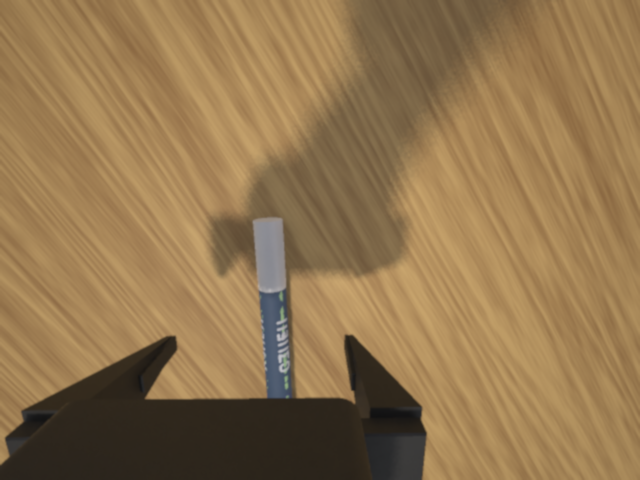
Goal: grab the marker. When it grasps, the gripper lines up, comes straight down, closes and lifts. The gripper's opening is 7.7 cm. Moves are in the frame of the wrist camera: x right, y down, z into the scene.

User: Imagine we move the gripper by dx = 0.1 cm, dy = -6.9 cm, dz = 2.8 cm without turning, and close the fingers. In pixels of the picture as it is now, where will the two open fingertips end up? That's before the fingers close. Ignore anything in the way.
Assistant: (202, 201) and (341, 201)

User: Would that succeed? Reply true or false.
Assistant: false

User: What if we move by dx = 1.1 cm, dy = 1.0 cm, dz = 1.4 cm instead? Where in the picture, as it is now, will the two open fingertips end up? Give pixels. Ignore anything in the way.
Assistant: (213, 351) and (364, 350)

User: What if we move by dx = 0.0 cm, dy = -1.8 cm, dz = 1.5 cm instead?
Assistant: (191, 296) and (341, 295)

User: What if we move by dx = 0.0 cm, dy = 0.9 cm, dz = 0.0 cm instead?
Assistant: (177, 361) and (344, 360)
